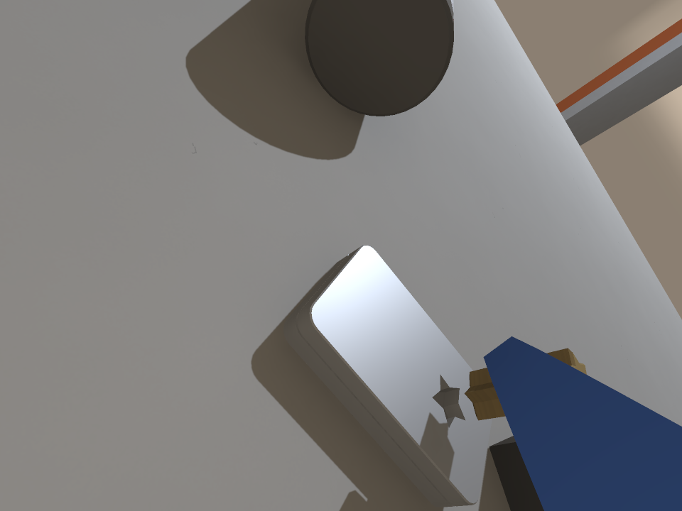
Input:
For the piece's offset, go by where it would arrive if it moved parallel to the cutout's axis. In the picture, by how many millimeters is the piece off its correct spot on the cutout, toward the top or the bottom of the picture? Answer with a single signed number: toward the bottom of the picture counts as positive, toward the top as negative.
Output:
+0.7 mm
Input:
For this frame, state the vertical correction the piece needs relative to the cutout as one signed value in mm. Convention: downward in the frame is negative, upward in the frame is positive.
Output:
+0.7 mm
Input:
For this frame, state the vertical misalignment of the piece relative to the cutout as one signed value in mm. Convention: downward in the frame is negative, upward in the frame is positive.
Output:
-0.7 mm
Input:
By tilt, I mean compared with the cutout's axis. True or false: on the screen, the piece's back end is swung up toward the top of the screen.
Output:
False
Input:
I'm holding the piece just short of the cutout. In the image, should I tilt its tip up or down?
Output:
Down
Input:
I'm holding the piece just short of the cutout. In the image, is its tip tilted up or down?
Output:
Up
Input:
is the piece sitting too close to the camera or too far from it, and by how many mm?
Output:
too close to the camera, 1.0 mm
